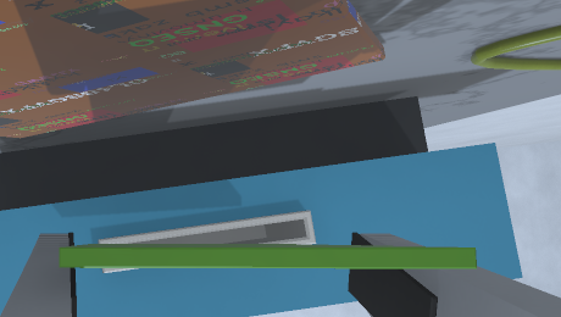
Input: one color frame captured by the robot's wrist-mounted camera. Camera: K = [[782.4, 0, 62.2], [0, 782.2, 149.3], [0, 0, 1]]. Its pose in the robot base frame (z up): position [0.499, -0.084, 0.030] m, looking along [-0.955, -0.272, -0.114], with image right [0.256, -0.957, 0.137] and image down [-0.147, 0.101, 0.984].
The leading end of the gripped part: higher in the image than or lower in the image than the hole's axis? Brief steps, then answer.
Leading end at (189, 249), hole at (207, 241)
Gap along the axis ≈ 9.6 mm
Pushed straight in, it lands at (183, 248)
Its miss has a component of 7.2 px down in the image
Scale that way ≈ 3.91 px/mm
Offset = 7.2 / 3.91 = 1.8 mm
=> lower

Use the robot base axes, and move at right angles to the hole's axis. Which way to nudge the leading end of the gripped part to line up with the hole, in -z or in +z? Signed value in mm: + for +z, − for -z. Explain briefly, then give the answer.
Move right ≈ 6.3 mm, along [0.25, -0.96, 0.14]
Move down in the image ≈ -1.8 mm, along [-0.03, 0.13, 0.99]
z: 6.3 × 0.14 + -1.8 × 0.99 = -0.9 mm
=> -0.9

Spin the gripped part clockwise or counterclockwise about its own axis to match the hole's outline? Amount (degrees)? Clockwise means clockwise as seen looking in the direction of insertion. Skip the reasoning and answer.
counterclockwise, 8°

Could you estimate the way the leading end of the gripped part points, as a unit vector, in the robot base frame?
[-0.95, -0.33, 0.01]

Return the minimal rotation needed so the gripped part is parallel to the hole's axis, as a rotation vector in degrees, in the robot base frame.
[0, -1, -5]

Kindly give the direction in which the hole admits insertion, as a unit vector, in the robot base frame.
[-0.97, -0.25, 0.00]

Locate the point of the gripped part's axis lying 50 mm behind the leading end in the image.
(214, 252)

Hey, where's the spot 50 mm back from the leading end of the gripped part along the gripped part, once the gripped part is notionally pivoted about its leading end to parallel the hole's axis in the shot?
(236, 251)
